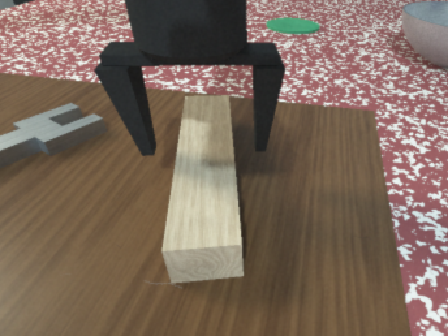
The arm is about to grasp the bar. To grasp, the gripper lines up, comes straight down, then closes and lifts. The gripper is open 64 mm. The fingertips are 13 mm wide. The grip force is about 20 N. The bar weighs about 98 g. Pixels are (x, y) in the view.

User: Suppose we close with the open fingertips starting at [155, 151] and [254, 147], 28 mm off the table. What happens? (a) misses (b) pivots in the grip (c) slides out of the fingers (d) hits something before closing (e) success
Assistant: a
